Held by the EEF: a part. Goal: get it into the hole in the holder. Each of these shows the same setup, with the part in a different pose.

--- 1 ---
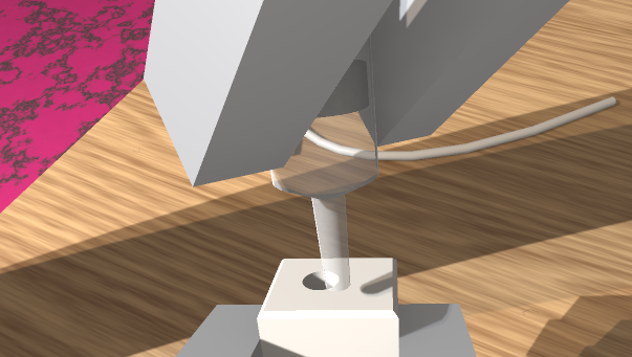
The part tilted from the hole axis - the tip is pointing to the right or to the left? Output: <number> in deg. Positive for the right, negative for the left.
2
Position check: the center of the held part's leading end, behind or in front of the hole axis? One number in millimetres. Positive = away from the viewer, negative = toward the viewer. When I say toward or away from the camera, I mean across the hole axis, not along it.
-8.4
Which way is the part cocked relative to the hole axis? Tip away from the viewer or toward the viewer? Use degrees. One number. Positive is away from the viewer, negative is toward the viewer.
0
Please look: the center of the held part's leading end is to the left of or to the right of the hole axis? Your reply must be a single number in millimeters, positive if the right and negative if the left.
3.1
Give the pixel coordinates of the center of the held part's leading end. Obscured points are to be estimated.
x=338, y=284
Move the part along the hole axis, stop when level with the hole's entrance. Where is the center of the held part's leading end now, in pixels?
x=339, y=302
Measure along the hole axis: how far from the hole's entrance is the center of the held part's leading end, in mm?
3.7 mm

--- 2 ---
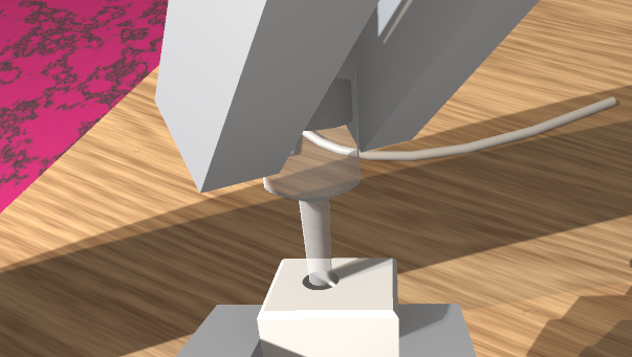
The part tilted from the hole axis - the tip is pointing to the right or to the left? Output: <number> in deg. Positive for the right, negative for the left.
0
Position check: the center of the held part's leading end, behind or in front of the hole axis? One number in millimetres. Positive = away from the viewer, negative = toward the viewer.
0.0
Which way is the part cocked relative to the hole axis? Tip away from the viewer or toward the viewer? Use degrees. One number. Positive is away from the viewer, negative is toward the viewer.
0
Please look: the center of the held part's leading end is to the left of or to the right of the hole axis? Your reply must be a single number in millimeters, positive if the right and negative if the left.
0.0
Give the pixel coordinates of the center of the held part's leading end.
x=320, y=279
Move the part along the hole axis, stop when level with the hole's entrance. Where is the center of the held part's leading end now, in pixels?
x=320, y=280
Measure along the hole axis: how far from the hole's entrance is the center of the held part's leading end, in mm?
0.1 mm

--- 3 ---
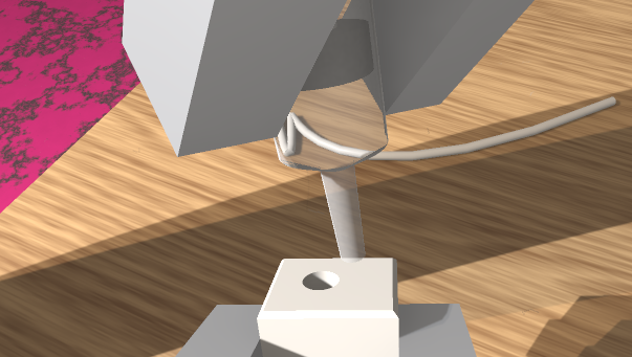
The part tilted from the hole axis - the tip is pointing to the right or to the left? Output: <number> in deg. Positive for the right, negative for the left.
6
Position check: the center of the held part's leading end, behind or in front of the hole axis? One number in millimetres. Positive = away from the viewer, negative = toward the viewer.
-7.3
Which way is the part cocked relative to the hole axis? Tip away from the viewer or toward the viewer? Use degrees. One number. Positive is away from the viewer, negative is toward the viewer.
6
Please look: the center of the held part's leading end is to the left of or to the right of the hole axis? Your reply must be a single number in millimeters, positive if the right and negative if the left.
6.3
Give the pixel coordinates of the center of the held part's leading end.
x=353, y=255
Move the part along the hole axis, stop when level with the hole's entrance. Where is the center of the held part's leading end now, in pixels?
x=355, y=298
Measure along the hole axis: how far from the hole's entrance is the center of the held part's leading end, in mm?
9.0 mm

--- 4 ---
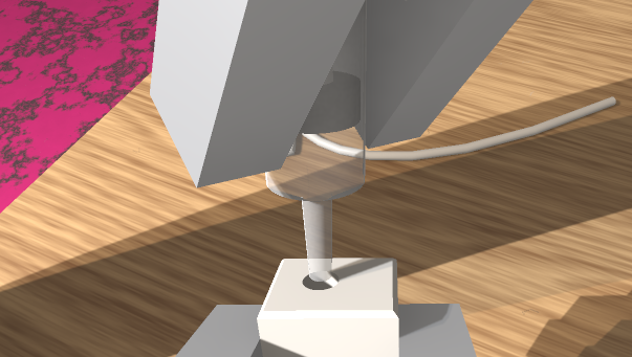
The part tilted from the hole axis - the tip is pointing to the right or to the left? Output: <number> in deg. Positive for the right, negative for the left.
-2
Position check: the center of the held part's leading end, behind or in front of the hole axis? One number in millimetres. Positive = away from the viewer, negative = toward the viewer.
-0.1
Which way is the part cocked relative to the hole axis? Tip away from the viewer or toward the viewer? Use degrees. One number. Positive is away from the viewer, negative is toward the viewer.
6
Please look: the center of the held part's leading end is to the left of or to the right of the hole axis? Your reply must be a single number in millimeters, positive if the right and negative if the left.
0.1
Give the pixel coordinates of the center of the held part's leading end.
x=320, y=275
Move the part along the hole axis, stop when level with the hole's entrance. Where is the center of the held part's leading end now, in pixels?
x=321, y=280
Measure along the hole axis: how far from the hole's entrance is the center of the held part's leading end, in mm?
1.3 mm

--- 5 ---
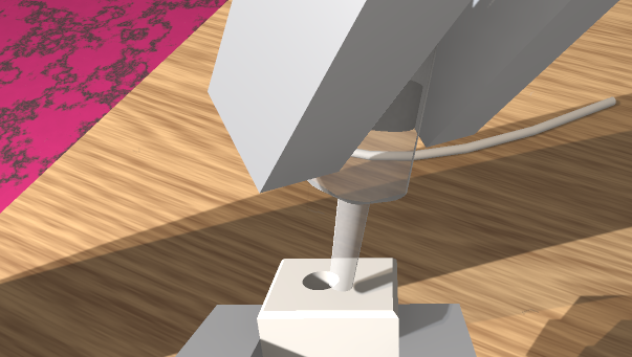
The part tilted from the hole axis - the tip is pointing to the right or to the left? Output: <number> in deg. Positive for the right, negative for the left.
-10
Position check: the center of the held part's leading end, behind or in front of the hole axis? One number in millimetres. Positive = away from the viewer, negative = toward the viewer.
-5.9
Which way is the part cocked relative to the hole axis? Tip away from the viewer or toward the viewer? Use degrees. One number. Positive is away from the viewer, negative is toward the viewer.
2
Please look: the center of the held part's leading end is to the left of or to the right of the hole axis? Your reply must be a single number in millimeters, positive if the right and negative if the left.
3.7
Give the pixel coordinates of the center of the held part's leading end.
x=340, y=284
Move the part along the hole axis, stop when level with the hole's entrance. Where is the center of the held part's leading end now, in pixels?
x=341, y=295
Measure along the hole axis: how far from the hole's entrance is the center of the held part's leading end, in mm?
2.2 mm

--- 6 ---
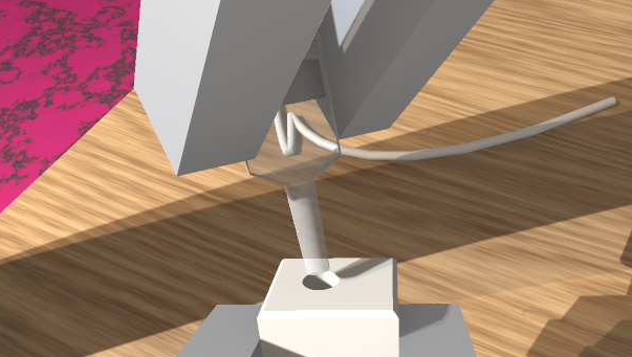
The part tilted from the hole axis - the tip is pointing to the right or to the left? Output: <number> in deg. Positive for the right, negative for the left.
7
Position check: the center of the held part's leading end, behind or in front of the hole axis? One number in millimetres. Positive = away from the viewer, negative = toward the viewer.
-1.6
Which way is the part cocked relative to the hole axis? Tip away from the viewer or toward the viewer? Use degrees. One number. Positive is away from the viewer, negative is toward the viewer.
-12
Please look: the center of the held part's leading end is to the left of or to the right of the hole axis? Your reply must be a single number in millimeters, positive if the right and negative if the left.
-0.3
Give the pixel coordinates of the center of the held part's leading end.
x=318, y=270
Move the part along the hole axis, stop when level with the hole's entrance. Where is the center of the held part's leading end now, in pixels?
x=319, y=284
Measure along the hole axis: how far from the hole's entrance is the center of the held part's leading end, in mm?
3.1 mm

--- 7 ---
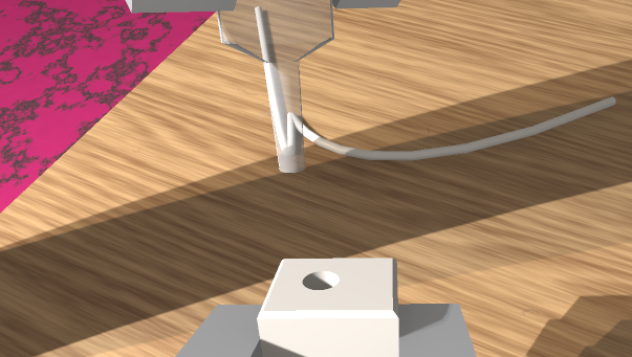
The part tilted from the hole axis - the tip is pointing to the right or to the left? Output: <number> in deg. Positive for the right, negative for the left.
0
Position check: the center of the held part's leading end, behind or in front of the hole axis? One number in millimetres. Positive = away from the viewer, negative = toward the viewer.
-1.3
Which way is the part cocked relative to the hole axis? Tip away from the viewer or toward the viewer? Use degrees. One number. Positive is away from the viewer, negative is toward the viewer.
0
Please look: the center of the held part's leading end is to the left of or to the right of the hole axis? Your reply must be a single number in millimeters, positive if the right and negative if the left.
-3.3
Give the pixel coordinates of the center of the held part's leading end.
x=292, y=168
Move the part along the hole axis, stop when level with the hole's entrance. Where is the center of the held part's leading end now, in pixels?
x=304, y=285
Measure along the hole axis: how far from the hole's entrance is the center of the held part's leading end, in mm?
23.5 mm

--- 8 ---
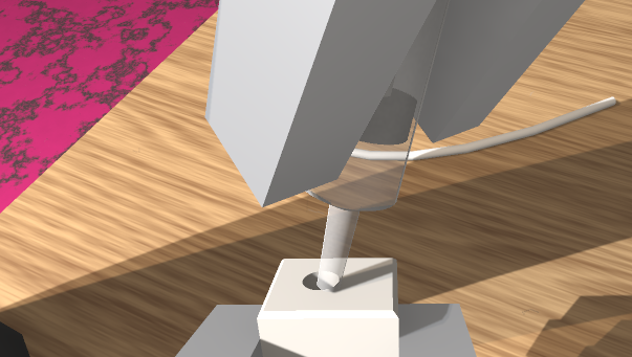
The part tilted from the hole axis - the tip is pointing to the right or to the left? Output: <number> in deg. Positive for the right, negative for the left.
-13
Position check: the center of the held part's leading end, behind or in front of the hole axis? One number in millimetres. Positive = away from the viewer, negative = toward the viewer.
-3.3
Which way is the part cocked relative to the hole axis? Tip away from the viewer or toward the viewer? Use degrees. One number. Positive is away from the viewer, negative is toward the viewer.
4
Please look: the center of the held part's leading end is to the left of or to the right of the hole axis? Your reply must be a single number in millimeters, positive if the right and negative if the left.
1.4
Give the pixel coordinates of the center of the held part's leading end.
x=328, y=285
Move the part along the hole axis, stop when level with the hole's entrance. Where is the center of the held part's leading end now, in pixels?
x=328, y=288
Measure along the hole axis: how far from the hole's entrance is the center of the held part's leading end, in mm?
0.7 mm
